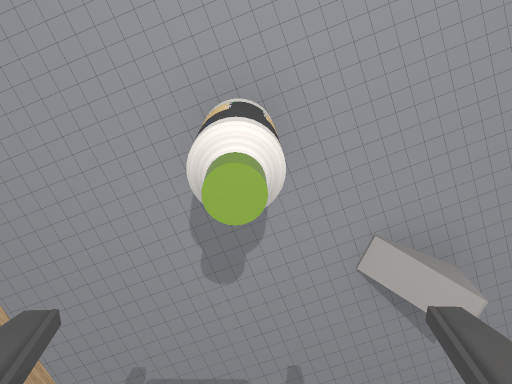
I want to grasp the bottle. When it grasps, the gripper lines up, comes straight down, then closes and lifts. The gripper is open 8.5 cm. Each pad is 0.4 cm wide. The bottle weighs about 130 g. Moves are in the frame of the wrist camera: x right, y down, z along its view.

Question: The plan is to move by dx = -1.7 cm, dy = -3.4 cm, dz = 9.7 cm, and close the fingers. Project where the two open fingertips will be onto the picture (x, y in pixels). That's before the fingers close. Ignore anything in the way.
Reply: (121, 180) and (306, 180)

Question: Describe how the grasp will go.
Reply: It's held firmly, and lifts cleanly.

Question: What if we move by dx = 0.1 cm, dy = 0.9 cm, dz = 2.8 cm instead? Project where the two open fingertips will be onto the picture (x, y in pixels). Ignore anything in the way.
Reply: (109, 317) and (393, 315)

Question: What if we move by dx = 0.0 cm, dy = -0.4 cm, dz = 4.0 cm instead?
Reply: (117, 268) and (377, 266)

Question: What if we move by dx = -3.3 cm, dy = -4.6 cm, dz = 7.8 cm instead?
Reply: (68, 148) and (272, 149)
